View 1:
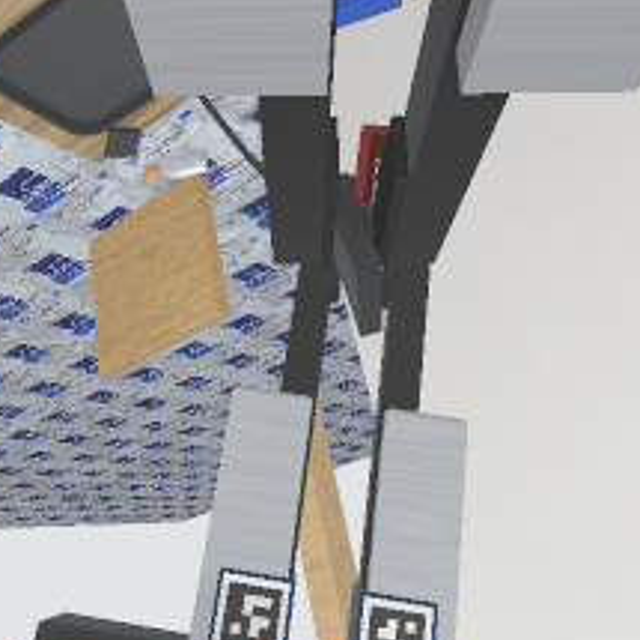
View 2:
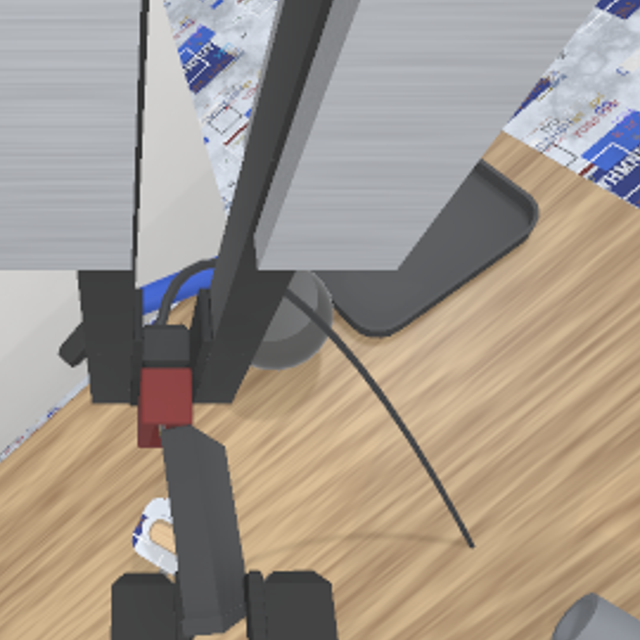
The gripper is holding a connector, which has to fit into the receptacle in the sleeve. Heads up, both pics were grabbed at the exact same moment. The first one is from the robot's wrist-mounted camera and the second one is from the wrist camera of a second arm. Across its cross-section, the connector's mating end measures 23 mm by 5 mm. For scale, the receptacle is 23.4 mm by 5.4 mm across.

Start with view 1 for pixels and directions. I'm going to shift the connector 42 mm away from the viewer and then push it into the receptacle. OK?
Not yet. Tilt the connector's tail end 6° to the right, pivoting on its leading end. Turn it 23° clockwise, as seen from its tail end. Then make that move, and push it straight in.

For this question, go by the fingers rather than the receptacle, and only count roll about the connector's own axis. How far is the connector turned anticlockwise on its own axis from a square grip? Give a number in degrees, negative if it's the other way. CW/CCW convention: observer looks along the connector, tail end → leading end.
+14

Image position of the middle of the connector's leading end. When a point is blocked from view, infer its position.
[355, 290]

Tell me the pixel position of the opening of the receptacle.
[377, 168]

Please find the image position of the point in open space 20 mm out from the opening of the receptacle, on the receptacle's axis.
[386, 119]

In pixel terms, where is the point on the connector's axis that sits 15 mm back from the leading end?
[353, 259]

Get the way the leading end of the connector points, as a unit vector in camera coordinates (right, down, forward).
[0.11, 0.49, 0.86]

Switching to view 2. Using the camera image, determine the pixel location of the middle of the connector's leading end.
[195, 438]

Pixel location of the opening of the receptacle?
[162, 436]

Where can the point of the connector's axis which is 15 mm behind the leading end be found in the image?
[209, 529]

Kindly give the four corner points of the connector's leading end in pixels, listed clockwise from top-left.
[159, 429], [191, 423], [225, 444], [198, 449]

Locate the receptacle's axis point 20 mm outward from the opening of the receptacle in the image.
[164, 519]

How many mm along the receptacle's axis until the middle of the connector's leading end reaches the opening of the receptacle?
9 mm

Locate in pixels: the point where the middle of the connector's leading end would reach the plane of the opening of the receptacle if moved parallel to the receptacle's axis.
[193, 387]

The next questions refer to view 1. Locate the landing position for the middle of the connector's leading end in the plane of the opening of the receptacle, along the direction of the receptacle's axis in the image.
[352, 307]
